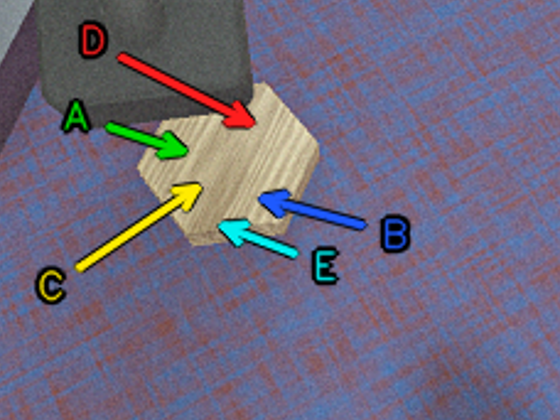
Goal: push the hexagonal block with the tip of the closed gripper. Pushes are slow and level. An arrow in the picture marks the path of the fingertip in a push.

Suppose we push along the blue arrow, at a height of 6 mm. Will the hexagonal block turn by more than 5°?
Yes.
